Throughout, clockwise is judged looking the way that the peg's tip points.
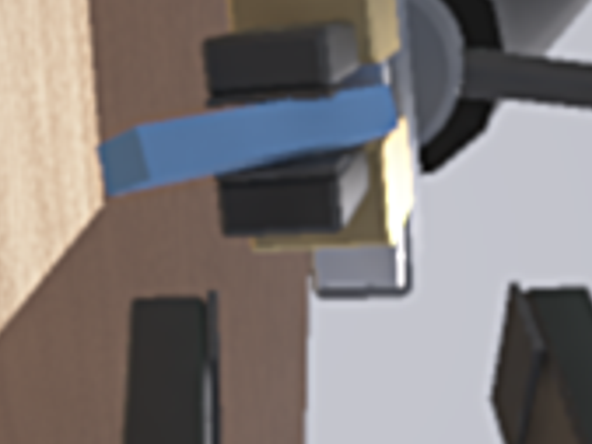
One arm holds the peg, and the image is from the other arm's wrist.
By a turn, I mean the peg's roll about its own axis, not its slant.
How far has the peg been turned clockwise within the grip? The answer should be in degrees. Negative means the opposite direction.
16
